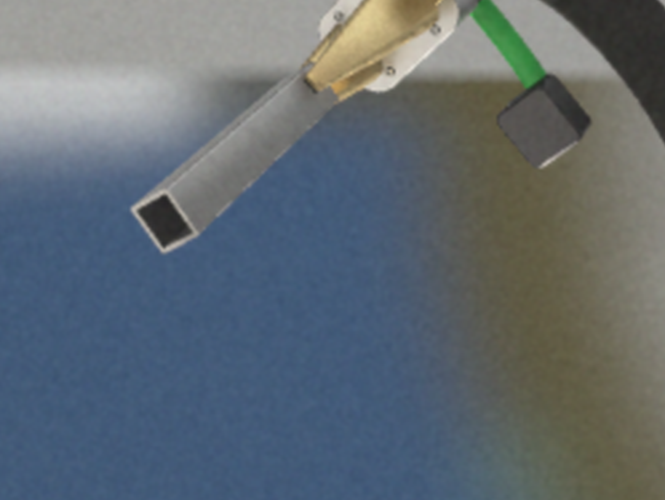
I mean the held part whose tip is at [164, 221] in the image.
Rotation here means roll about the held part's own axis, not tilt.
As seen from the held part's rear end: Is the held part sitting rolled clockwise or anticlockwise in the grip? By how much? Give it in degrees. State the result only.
anticlockwise, 12°

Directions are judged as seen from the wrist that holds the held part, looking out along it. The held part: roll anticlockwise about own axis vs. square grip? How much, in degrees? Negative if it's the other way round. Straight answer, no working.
12

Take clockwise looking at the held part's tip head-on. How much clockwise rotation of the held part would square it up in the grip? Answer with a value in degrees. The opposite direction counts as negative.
-12
